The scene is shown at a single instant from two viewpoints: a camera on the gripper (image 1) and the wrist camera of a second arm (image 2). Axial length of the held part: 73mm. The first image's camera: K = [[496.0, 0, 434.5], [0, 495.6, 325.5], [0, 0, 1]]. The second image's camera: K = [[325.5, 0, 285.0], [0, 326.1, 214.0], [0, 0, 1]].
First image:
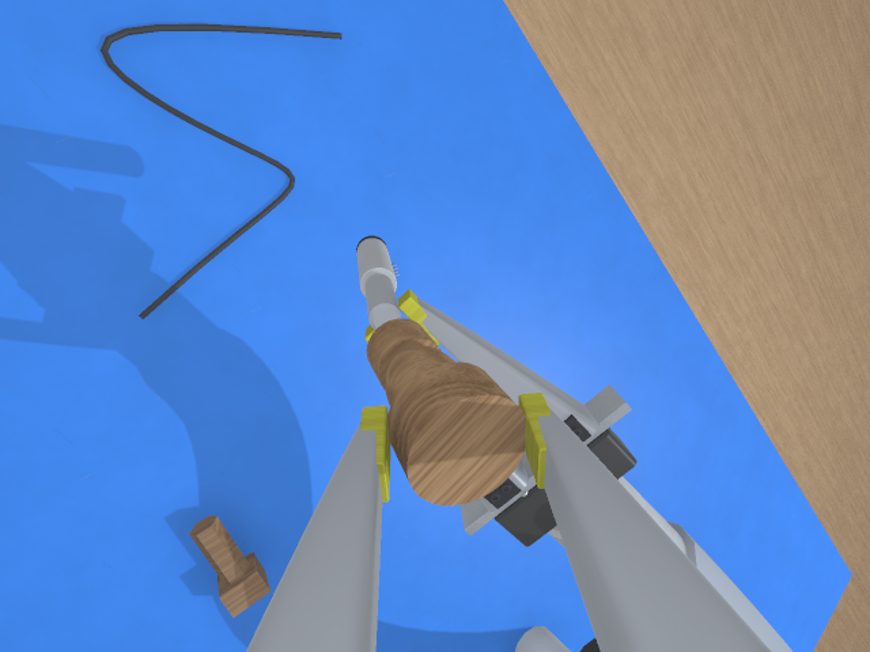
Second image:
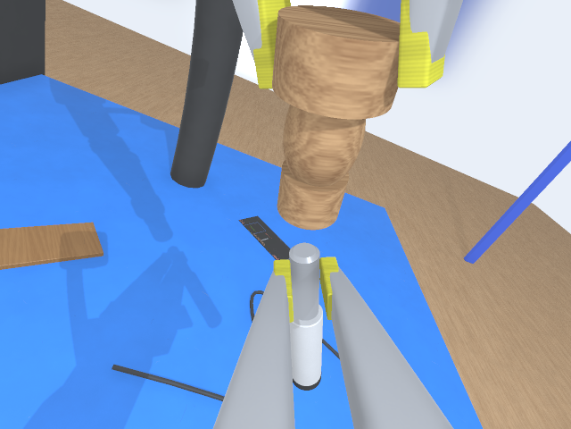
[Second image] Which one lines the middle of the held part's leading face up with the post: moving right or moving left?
Left

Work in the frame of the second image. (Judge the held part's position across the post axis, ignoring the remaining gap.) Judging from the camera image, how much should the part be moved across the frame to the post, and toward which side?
2 mm toward the left

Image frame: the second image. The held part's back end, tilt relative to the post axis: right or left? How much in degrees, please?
9 degrees right

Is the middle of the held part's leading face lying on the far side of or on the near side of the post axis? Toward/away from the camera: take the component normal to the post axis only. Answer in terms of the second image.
Near side

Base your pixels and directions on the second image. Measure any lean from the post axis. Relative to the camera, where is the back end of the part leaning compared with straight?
Toward the camera

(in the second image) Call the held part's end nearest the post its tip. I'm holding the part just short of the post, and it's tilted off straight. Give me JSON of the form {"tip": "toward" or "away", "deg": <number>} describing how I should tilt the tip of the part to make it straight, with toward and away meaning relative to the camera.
{"tip": "toward", "deg": 7}
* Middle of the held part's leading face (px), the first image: (397, 347)
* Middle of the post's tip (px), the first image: (385, 319)
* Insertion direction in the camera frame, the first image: [-0.17, -0.42, 0.89]
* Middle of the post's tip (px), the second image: (304, 250)
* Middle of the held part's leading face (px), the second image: (307, 208)
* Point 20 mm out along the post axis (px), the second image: (303, 216)
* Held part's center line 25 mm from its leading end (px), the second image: (317, 160)
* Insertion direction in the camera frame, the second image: [0.04, 0.83, 0.56]
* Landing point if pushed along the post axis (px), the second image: (307, 253)
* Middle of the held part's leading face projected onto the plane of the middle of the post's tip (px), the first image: (391, 321)
